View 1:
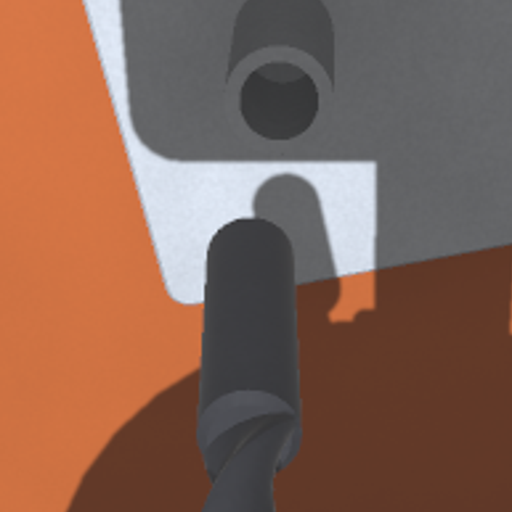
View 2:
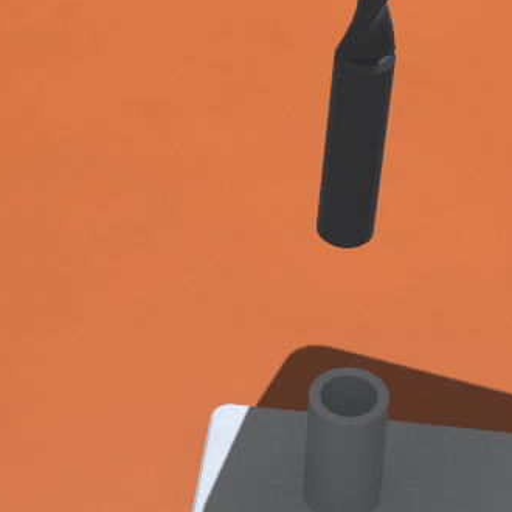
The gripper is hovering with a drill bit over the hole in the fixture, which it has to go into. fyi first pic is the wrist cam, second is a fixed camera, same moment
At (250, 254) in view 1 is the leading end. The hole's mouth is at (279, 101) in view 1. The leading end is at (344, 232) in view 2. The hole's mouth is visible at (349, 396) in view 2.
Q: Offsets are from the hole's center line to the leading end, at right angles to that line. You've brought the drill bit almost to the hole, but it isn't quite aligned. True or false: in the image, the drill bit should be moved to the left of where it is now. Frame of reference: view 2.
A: False
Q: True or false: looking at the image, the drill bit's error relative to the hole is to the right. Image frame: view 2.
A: False
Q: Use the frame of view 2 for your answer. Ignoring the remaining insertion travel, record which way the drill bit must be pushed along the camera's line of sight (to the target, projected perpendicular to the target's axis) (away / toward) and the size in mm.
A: Away, 1 mm
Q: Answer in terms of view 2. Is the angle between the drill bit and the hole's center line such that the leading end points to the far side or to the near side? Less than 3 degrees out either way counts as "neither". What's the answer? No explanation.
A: neither
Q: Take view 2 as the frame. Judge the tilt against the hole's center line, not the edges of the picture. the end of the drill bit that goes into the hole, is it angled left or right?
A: left
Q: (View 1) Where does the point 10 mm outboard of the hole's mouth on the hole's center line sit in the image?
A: (276, 133)
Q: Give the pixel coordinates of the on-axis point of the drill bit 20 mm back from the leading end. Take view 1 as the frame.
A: (249, 350)
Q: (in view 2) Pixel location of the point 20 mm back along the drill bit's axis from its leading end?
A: (356, 133)
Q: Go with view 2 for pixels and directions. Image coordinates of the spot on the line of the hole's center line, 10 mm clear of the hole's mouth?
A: (352, 352)
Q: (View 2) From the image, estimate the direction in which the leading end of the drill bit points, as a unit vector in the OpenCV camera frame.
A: [-0.10, 0.76, 0.64]
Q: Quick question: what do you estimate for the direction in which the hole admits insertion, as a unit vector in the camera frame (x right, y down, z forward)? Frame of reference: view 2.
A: [-0.07, 0.77, 0.63]
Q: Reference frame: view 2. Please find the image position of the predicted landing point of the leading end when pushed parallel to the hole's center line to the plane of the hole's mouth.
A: (333, 401)
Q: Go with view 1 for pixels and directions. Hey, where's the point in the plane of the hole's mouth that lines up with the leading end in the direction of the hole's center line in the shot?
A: (262, 118)
